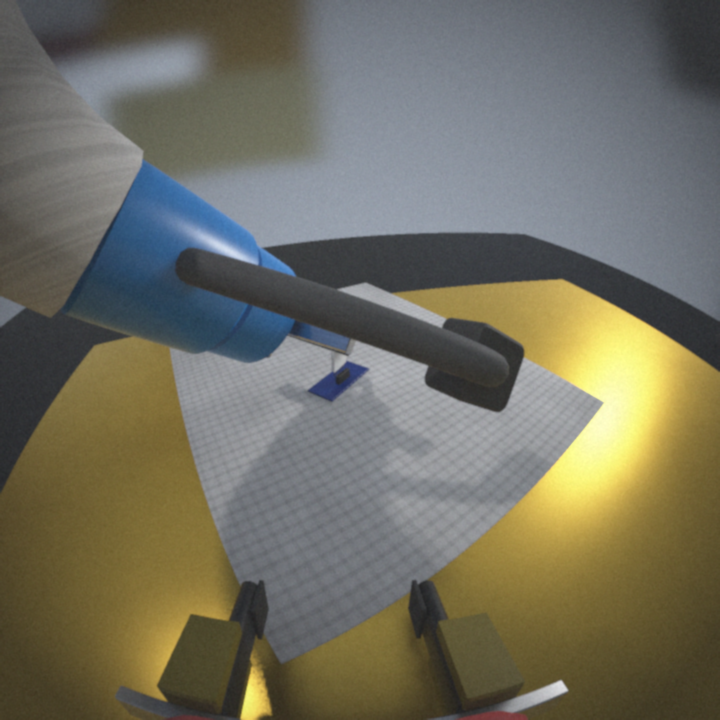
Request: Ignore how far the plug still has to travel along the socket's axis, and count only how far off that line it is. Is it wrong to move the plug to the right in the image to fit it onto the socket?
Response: No

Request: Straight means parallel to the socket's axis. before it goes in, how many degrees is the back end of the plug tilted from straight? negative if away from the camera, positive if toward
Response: +13°

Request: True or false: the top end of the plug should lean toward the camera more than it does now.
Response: False

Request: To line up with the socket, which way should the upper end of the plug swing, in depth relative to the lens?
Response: Away from the lens

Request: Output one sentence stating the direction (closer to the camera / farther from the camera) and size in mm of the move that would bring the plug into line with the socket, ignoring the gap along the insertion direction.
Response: Move it 4.9 mm farther from the camera.

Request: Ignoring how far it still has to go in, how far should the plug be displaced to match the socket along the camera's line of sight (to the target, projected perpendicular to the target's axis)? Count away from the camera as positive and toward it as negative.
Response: +4.9 mm

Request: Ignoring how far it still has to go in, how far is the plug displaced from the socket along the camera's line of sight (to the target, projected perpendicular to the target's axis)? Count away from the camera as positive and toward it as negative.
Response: -4.9 mm

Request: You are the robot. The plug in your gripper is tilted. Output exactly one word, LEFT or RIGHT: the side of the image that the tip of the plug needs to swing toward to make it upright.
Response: RIGHT

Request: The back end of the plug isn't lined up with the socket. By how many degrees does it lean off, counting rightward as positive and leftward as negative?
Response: +4°

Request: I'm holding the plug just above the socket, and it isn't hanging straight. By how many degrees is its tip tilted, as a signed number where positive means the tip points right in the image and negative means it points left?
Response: -4°
